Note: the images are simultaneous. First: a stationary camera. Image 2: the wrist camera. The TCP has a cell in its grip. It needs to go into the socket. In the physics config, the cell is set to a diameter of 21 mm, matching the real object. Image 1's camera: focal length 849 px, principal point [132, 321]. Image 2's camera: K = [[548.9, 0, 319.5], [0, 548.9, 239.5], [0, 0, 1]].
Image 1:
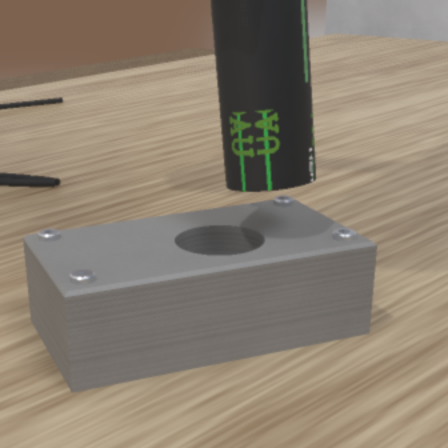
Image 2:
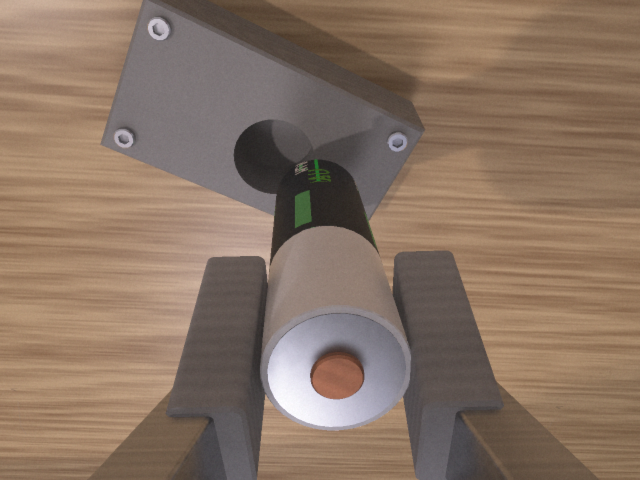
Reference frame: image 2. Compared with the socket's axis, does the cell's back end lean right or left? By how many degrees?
right, 1°
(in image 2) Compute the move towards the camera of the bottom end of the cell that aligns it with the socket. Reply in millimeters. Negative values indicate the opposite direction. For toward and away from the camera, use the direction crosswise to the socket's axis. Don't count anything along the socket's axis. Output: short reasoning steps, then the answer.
Image 2: tip at [317, 199], socket at [274, 158]
Image 1: tip at [270, 184], socket at [219, 239]
Let g be the gap along the axis, d the offset away from image 2's camera, and s the offset to the right in image 2
s ≈ 11.9 mm
In image 2 it looks 8.5 mm out along the axis: 0.41 g + 0.91 d - 0.09 s = 8.5
In image 1 it looks 13.0 mm out along the axis: 0.94 g - 0.23 d + 0.24 s = 13.0
Solving: g = 12.0 mm, d = 5.1 mm
Answer: 5.1
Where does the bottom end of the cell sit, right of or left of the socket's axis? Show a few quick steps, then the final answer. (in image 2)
Tip at [317, 199], socket at [274, 158]
Gap along the axis ≈ 12.0 mm
Pushed straight in, it lands at [317, 178]
Its miss has a component of 44.2 px right
Scale that way ≈ 3.73 px/mm
Offset = 44.2 / 3.73 = 11.8 mm
Answer: right
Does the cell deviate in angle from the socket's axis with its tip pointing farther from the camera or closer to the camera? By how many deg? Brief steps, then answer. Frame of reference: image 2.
If it were straight, the cell would be seen about 28° from end-on
It's seen about 20° from end-on
Its back end leans 28 - 20 = 8° closer to the camera, so its tip points farther from the camera
Answer: farther, 8°
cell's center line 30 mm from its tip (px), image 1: [261, 51]
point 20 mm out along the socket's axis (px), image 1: [220, 156]
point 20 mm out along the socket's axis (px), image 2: [269, 192]
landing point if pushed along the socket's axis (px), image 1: [269, 232]
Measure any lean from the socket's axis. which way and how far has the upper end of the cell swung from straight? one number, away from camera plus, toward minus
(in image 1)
+6°
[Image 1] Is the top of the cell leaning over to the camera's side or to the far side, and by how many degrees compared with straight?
To the far side, 6 degrees.
